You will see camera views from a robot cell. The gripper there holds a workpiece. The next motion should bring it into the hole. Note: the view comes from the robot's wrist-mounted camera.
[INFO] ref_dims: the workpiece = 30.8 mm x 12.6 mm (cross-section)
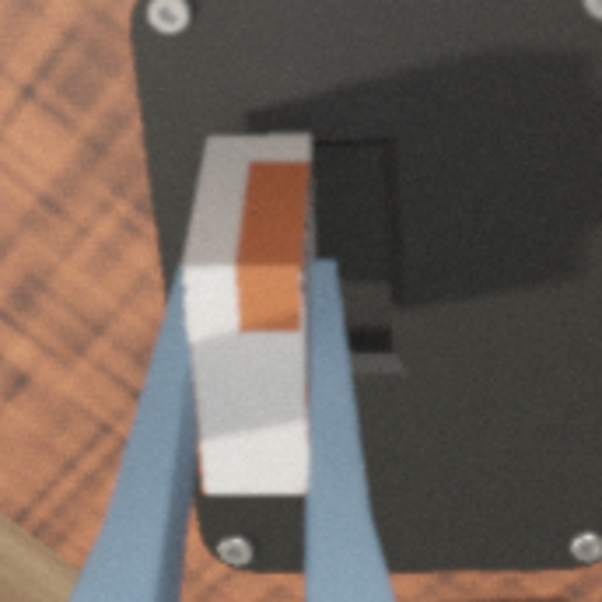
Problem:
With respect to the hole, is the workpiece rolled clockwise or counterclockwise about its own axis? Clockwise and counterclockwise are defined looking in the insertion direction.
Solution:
clockwise

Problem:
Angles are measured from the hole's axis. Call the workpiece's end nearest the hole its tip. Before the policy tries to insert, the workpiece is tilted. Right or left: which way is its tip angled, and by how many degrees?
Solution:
Left, 2 degrees

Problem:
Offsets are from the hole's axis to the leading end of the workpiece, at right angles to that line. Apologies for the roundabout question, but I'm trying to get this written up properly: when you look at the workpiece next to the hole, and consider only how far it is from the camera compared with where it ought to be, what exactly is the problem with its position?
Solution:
It's too close to the camera
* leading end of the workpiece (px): (265, 243)
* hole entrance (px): (335, 262)
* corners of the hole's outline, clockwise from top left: (273, 155), (381, 152), (392, 361), (292, 362)
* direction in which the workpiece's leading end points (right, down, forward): [0.02, -0.51, 0.86]

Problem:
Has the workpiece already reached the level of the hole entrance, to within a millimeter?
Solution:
no
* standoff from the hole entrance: 4.1 mm
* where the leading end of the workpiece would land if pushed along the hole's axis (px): (268, 226)
